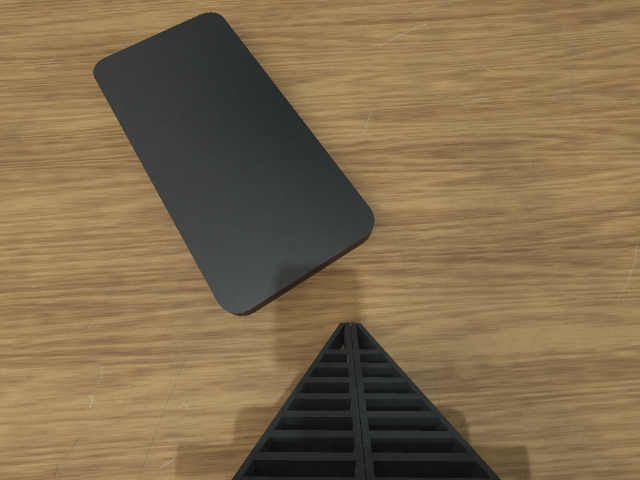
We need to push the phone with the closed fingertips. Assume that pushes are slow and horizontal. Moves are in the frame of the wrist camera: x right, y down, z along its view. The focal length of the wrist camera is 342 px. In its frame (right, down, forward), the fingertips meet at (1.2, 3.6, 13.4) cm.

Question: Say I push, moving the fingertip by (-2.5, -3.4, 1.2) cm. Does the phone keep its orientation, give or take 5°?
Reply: Yes
